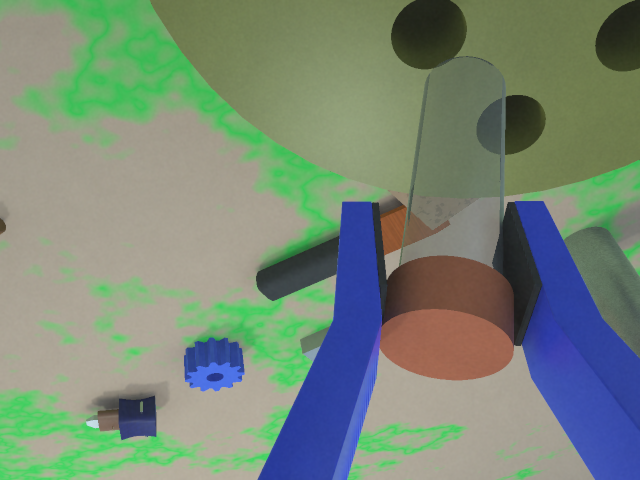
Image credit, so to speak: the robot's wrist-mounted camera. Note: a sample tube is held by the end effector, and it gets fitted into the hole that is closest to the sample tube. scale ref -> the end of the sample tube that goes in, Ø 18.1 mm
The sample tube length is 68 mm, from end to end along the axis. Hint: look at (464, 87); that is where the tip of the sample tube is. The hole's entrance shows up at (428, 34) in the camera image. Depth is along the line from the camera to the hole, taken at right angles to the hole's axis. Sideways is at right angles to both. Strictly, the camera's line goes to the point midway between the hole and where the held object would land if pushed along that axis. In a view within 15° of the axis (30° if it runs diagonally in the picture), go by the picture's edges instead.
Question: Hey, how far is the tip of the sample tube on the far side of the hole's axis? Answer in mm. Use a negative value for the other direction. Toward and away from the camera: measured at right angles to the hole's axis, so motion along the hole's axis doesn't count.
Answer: +2.9

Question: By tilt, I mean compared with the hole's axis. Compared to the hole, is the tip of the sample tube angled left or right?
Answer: Right.

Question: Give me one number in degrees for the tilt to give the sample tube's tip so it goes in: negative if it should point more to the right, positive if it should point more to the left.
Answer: +14.3°

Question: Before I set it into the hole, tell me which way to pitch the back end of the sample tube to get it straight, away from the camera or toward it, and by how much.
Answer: Toward the camera by 5.3°
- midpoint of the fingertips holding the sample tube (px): (437, 233)
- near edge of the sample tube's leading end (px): (453, 58)
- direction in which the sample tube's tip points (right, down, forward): [0.19, -0.76, 0.62]
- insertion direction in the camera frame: [0.00, -0.64, 0.76]
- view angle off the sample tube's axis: 36.9°
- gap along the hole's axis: 28.0 mm
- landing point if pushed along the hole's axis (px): (446, 37)
